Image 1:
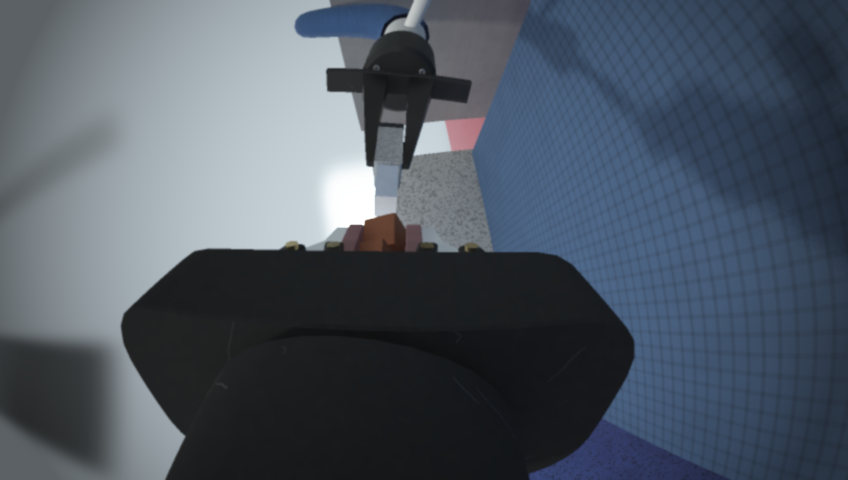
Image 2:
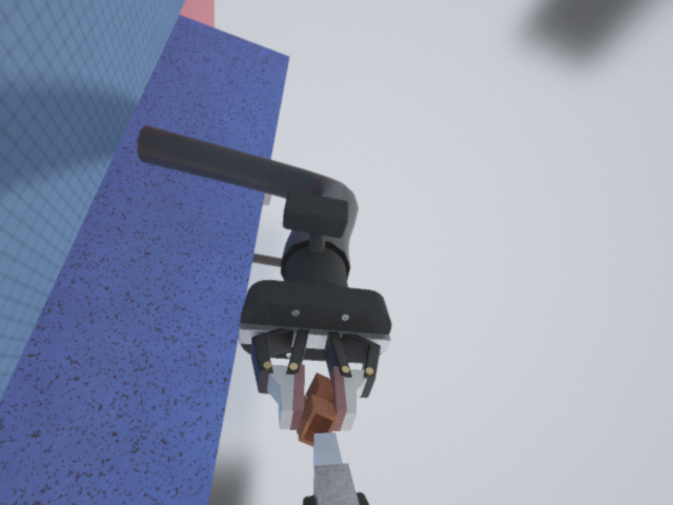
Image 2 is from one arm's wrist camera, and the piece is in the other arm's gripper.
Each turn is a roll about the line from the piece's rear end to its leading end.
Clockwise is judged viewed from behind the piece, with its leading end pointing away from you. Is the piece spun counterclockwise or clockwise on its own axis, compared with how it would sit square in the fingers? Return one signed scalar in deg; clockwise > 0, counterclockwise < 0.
-20.5
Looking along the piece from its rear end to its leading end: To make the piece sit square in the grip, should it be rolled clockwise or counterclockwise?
clockwise
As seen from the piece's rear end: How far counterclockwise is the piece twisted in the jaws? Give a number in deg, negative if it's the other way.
20.5
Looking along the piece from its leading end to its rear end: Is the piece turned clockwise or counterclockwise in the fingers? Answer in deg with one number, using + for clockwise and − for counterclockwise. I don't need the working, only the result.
20.5
